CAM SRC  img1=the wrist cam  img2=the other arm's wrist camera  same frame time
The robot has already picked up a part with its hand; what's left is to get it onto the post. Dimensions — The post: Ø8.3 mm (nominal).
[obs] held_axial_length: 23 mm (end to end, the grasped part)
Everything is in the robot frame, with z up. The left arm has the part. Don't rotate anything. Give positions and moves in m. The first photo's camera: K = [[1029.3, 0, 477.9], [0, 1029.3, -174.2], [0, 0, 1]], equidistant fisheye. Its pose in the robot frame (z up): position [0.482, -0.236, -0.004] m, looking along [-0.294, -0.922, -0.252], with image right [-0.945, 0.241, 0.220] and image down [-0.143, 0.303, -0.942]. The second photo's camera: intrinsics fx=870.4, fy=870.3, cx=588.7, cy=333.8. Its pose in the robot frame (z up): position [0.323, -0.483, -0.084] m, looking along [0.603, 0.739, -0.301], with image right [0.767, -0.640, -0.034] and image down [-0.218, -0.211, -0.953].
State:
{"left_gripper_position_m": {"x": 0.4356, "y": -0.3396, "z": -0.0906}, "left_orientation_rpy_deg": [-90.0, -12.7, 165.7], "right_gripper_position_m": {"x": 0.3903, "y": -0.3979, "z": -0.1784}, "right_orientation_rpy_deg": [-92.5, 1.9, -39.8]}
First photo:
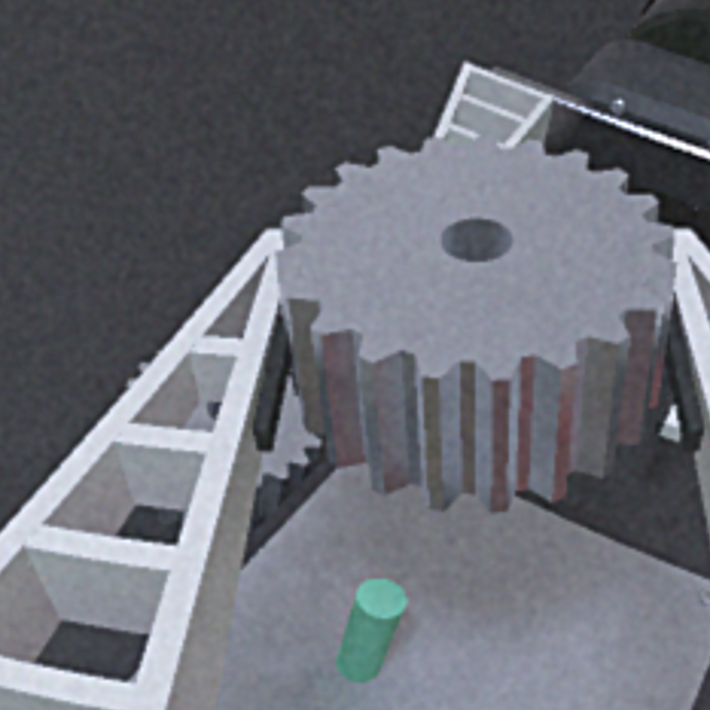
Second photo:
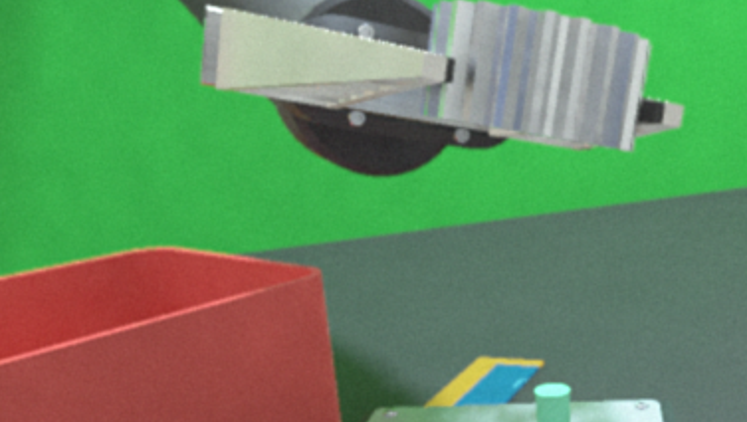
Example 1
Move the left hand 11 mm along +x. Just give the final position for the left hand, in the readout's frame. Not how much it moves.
{"x": 0.4466, "y": -0.3396, "z": -0.0906}

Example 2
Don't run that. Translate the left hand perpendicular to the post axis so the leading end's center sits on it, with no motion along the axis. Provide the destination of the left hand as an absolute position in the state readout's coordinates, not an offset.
{"x": 0.4376, "y": -0.3412, "z": -0.0906}
